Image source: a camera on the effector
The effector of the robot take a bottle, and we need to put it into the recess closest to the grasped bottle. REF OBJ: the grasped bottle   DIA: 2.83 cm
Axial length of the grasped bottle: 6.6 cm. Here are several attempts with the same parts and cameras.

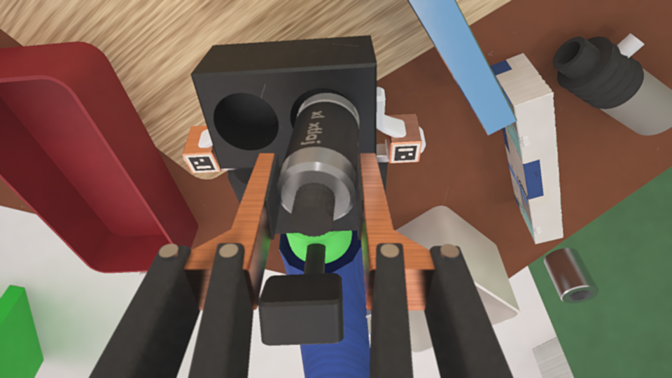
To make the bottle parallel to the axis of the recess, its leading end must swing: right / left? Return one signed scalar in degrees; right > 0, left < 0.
-4
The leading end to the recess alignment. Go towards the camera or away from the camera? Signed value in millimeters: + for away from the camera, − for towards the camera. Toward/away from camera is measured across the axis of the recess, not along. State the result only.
0.6
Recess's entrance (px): (322, 119)

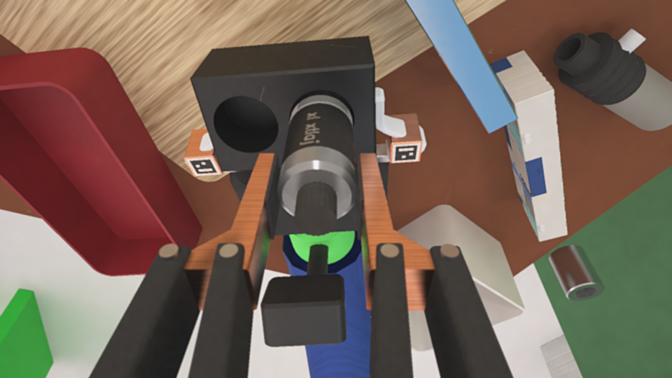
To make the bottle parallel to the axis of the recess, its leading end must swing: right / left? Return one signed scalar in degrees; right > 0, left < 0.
0
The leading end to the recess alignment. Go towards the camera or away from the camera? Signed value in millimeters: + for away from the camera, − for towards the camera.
0.0
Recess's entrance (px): (322, 120)

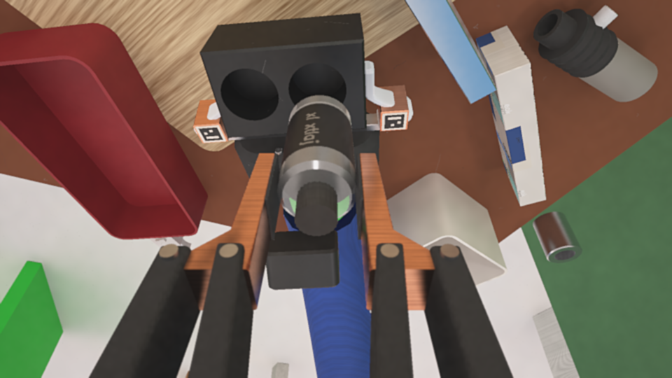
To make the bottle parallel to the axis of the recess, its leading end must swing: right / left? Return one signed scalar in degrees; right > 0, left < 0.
0
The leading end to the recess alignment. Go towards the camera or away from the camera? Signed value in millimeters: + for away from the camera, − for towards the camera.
0.3
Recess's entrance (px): (317, 90)

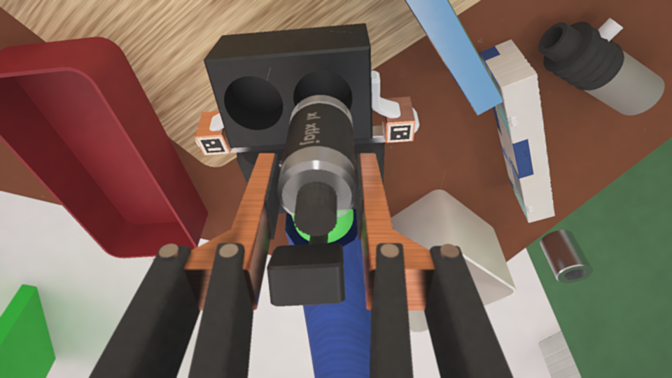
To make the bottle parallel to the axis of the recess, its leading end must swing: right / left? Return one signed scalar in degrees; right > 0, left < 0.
0
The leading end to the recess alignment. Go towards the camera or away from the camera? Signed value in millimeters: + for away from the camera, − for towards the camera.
0.0
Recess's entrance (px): (322, 99)

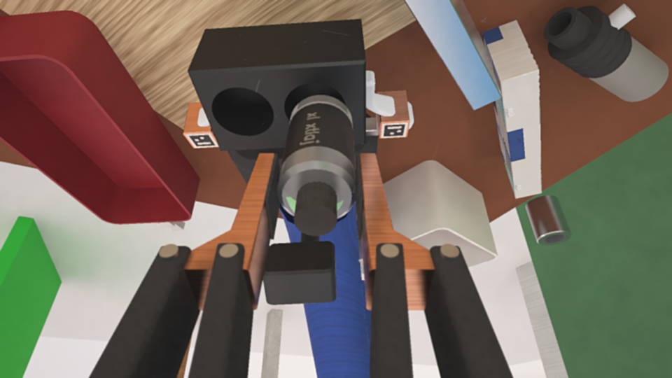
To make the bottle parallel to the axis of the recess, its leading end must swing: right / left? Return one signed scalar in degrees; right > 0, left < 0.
-1
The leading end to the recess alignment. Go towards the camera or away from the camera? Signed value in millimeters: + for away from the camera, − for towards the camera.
3.5
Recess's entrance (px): (315, 109)
